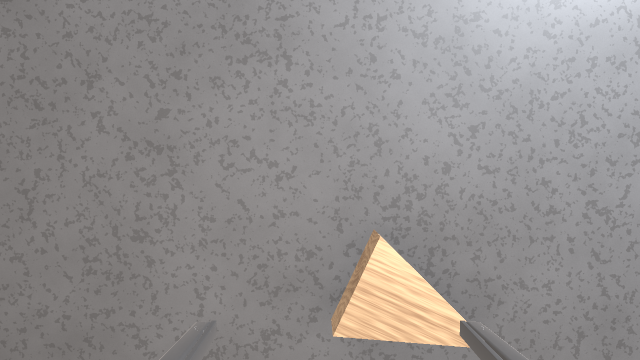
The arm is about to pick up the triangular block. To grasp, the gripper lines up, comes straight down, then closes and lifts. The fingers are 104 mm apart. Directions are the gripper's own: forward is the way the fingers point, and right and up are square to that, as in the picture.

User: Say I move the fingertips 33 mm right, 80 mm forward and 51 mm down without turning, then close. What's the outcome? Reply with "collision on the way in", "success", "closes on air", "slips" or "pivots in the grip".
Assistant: collision on the way in

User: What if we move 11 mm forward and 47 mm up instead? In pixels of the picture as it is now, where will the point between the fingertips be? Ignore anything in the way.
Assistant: [337, 214]

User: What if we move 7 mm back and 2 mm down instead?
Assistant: [340, 341]

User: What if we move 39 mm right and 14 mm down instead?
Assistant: [429, 359]
